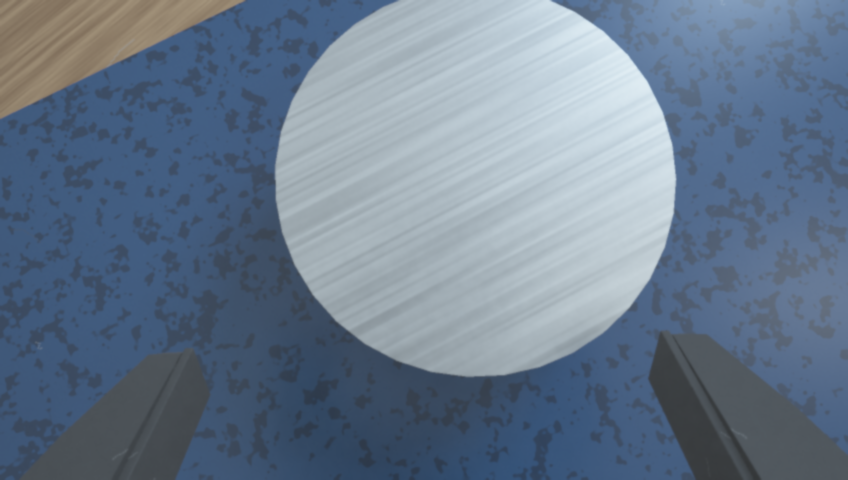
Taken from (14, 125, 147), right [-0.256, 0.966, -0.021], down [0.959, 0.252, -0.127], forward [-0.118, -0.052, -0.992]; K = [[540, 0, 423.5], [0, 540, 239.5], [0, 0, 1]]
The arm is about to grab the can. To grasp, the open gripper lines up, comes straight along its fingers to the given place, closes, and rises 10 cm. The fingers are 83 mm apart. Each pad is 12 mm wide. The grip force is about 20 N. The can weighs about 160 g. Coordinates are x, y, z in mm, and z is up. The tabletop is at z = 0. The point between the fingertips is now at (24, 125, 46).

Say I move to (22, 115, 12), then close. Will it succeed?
No.

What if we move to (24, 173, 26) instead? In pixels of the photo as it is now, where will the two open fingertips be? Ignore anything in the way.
(448, 418) and (836, 405)
